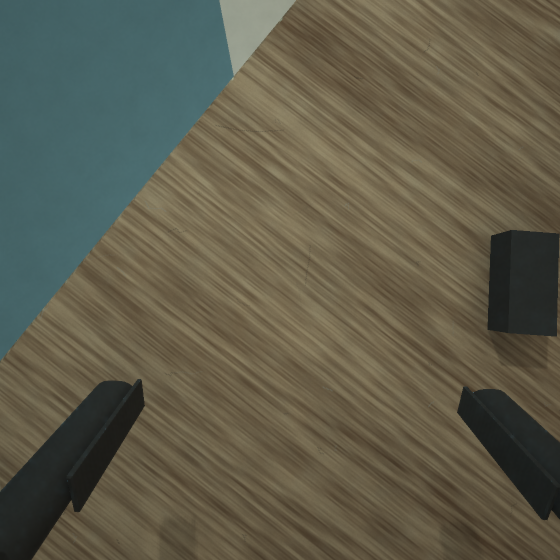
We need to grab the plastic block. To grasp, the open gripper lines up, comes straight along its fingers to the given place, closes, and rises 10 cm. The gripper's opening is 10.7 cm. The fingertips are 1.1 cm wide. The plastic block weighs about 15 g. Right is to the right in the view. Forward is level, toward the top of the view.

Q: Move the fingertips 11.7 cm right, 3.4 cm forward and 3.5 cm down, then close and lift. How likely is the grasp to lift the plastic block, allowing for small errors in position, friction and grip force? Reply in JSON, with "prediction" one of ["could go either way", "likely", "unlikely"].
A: {"prediction": "unlikely"}

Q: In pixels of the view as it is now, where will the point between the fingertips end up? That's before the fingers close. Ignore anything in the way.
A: (545, 294)

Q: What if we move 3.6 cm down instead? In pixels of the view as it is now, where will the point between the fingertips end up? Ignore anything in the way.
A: (295, 369)

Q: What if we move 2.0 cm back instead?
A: (302, 457)

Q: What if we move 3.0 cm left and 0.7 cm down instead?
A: (217, 389)

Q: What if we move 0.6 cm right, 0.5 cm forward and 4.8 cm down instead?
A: (306, 353)
